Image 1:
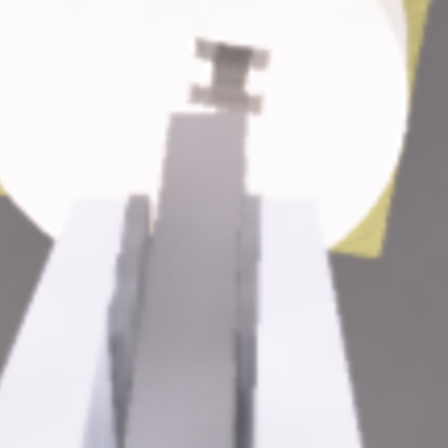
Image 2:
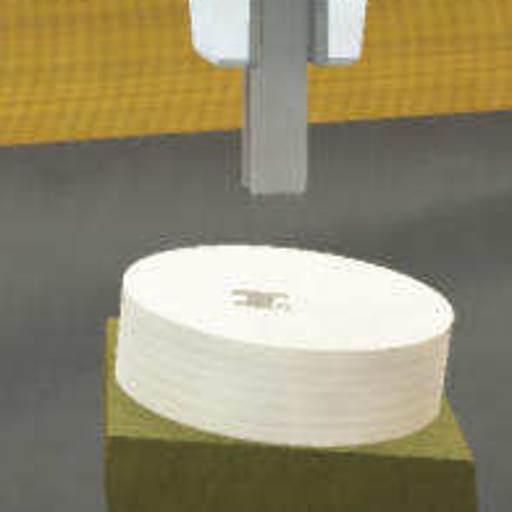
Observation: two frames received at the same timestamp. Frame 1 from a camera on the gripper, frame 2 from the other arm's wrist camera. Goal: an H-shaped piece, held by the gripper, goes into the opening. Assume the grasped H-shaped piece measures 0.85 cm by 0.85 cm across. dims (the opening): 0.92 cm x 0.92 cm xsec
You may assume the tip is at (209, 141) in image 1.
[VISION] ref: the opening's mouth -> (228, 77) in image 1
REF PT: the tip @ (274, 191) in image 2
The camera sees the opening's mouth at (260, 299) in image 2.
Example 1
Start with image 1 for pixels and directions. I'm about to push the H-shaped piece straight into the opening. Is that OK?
No. Tilt the H-shaped piece's tail end 6.0 degrees left and 4.6 degrees to the near side, pivoting on its tip. Turn it 7.9 degrees clockwise, as seen from its tail end. Move the H-shaped piece 2 mm to the far side. Then guide it straight in.
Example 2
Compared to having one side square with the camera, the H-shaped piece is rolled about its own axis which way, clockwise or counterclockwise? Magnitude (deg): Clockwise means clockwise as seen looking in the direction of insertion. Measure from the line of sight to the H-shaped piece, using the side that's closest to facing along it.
counterclockwise, 5.5 degrees
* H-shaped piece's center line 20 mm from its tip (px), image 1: (199, 262)
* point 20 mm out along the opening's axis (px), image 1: (205, 160)
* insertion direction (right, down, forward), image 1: [0.08, -0.36, 0.93]
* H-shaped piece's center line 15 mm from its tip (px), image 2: (274, 96)
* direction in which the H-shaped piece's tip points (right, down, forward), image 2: [-0.02, 0.97, 0.23]
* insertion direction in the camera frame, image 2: [-0.13, 0.94, 0.30]
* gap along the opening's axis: 19 mm
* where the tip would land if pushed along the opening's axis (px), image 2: (261, 302)
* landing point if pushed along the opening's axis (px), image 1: (230, 65)
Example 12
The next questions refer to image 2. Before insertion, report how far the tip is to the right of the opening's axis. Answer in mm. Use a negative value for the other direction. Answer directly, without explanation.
0
